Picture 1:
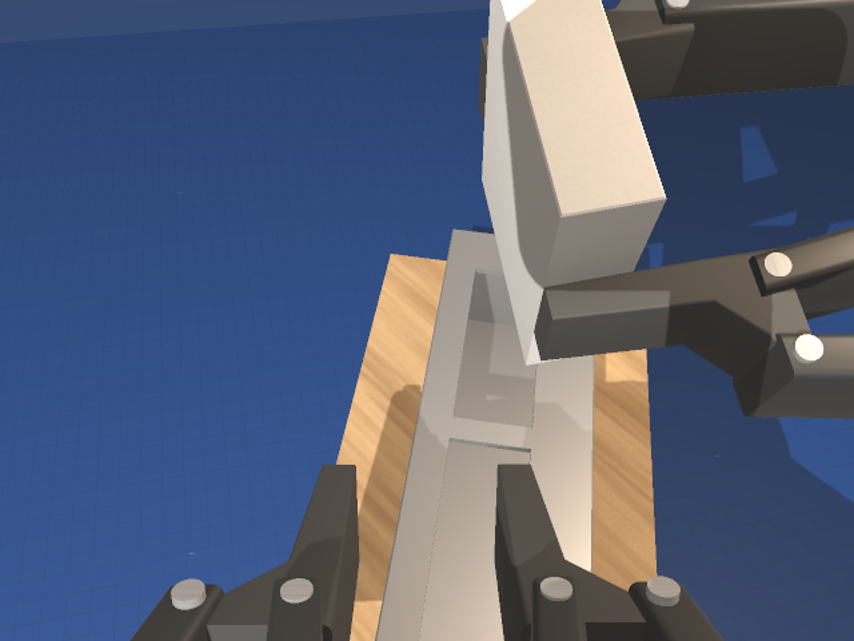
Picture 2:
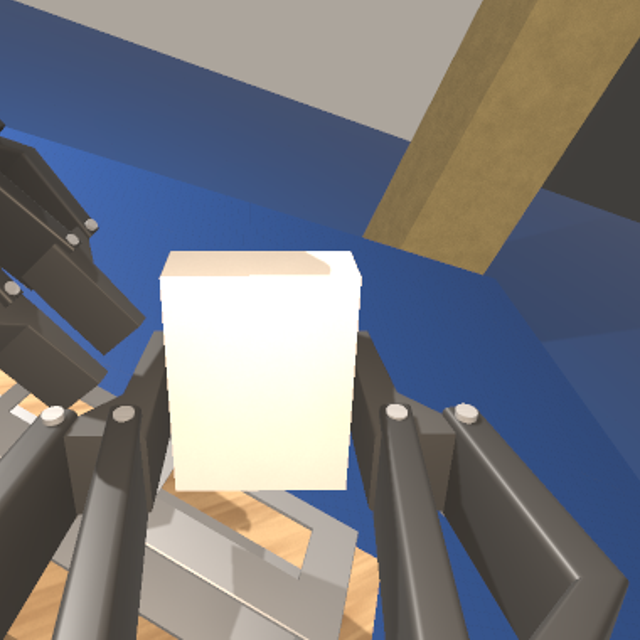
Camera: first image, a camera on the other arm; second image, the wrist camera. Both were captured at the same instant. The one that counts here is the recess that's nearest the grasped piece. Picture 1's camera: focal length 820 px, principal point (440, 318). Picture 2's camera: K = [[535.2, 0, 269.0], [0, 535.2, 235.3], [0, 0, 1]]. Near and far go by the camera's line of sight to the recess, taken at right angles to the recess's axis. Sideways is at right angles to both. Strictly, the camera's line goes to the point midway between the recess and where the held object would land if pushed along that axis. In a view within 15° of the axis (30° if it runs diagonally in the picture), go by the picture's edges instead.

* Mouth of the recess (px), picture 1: (501, 341)
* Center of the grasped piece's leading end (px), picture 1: (536, 262)
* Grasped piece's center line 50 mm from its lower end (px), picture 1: (560, 137)
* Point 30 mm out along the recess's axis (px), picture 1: (514, 256)
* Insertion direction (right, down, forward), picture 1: [-0.05, 0.67, 0.74]
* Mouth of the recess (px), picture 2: (236, 513)
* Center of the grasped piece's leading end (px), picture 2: (260, 469)
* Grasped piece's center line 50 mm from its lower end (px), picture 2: (260, 322)
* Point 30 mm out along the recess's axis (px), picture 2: (267, 455)
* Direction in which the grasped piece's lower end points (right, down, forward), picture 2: [-0.01, 0.93, 0.36]
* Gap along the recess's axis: 29 mm
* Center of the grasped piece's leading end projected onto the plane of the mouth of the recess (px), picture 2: (231, 526)
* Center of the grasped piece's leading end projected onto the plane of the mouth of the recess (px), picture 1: (521, 343)

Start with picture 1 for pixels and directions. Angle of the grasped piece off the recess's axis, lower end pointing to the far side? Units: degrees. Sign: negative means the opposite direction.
+21.0

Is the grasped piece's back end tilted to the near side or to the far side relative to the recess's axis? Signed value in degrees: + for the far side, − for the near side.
-21.0

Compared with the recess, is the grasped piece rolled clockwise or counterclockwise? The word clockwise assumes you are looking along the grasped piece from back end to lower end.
Counterclockwise

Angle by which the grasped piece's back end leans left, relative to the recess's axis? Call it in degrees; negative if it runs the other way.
0.0
